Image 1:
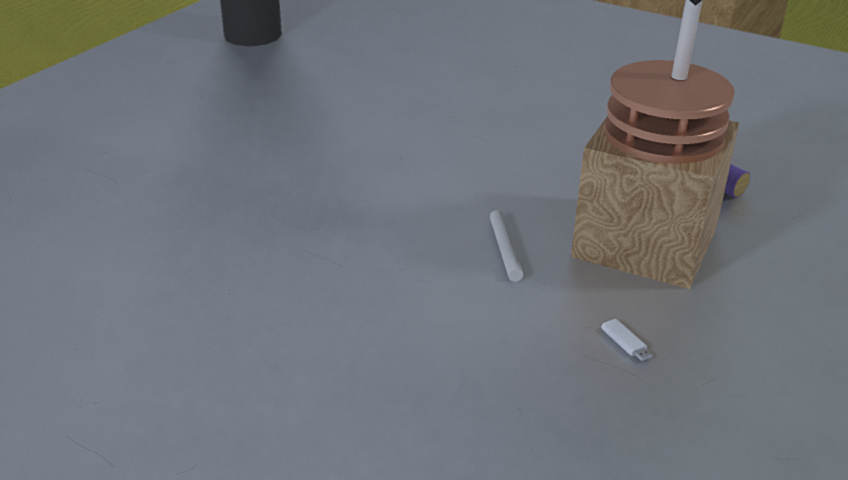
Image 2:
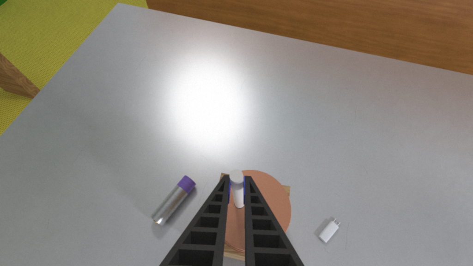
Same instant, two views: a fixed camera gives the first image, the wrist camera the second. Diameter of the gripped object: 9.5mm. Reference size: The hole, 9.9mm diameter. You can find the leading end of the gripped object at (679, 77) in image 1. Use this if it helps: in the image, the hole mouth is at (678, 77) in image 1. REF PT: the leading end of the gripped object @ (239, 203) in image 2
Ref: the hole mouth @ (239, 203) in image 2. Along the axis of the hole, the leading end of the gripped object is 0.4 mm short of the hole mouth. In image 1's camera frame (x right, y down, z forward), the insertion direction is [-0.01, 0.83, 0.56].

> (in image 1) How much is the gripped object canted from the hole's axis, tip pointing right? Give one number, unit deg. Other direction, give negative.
-1
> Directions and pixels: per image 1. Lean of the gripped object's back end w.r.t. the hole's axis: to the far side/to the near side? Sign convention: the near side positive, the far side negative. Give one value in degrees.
-3
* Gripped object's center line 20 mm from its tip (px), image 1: (685, 46)
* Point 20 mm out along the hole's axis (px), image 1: (683, 47)
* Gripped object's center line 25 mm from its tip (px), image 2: (238, 195)
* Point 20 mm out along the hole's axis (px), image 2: (239, 197)
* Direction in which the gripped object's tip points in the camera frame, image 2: [0.04, 0.51, 0.86]
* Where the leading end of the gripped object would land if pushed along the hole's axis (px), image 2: (239, 203)
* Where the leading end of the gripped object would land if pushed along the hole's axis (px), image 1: (679, 77)
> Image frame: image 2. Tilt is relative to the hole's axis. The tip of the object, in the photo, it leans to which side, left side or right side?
right
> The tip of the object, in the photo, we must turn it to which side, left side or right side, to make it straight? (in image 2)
left
